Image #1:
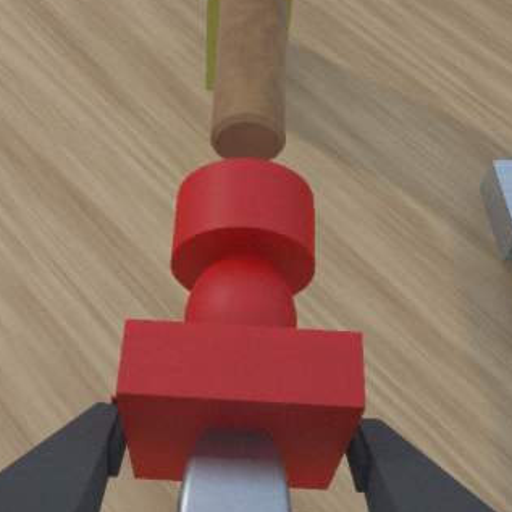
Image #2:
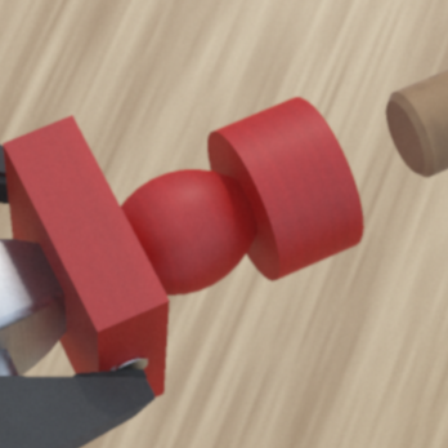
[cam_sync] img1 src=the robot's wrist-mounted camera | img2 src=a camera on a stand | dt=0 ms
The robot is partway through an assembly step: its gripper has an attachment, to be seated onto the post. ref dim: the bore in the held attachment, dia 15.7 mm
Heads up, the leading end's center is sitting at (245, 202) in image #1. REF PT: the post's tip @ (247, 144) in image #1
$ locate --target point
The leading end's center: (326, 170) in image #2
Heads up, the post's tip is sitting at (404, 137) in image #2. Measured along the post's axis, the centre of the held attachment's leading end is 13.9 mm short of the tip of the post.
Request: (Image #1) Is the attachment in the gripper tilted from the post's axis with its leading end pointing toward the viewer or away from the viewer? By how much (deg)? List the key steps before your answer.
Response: Leading end at (245, 202)
50 mm back along its center line: (233, 470)
If it were straight, that would be at (233, 470)
The difference has a component of 0.0 px away from the viewer
At about 2.19 px/mm, that's 0.0 / 2.19 = 0.0 mm
Its back end leans asin(0.0 / 50) = 0° that way
Final answer: 0 deg
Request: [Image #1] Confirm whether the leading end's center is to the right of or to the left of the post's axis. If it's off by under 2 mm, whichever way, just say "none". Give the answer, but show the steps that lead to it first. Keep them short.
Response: Leading end at (245, 202), post at (247, 144)
Gap along the axis ≈ 13.9 mm
Pushed straight on, it lands at (247, 144)
Its miss has a component of 0.0 px to the right
Scale that way ≈ 5.24 px/mm
Offset = 0.0 / 5.24 = 0.0 mm
Final answer: none
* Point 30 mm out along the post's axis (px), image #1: (242, 277)
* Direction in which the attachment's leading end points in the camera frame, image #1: [0.06, -0.85, 0.52]
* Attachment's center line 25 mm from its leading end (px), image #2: (181, 232)
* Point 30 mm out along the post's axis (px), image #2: (233, 210)
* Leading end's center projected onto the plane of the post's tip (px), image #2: (404, 137)
